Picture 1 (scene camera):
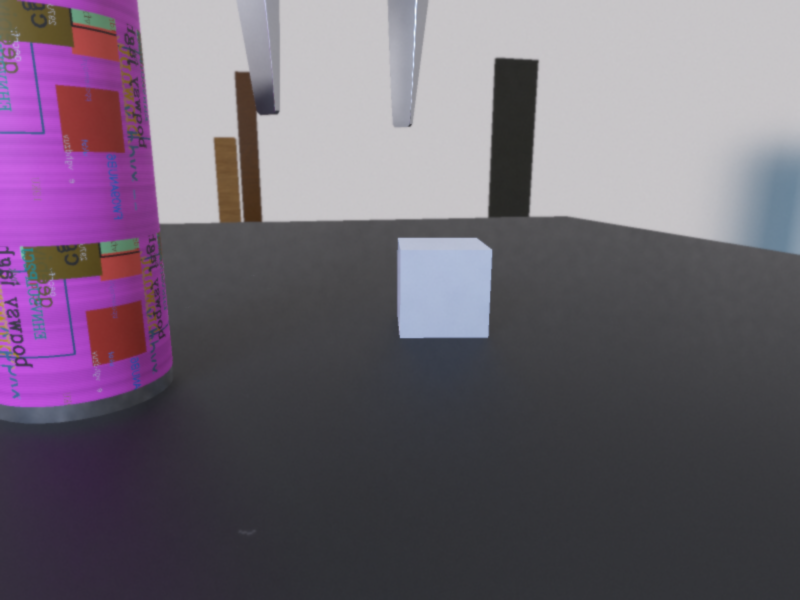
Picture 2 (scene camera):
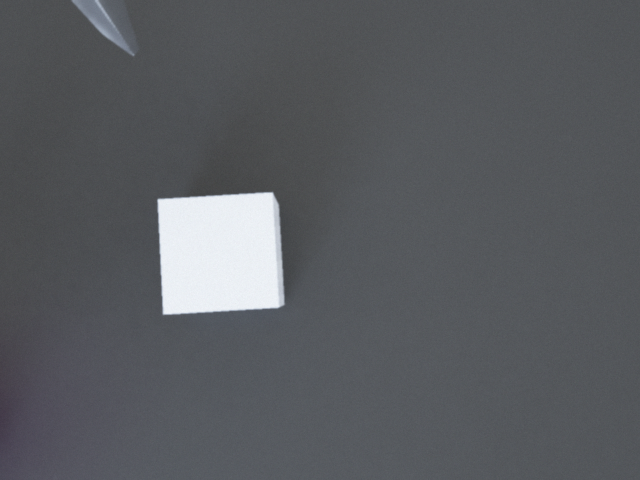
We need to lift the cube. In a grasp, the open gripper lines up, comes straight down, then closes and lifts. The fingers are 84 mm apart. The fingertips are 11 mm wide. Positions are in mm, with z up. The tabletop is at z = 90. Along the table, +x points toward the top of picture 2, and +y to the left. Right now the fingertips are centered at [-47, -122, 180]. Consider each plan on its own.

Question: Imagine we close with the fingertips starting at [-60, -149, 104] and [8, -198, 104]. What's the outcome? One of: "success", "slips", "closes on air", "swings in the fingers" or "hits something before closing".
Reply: hits something before closing

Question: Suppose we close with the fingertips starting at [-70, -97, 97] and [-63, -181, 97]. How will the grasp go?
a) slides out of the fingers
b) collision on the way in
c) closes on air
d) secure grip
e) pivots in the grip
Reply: b

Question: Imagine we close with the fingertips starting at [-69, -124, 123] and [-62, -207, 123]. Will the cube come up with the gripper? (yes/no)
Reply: yes

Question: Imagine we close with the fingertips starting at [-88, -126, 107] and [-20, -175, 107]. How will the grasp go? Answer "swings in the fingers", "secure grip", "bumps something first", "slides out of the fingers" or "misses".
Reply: slides out of the fingers

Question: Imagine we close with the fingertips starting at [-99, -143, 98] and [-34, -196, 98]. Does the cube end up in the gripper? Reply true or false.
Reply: true

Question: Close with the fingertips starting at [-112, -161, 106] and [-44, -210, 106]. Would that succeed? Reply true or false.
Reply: false
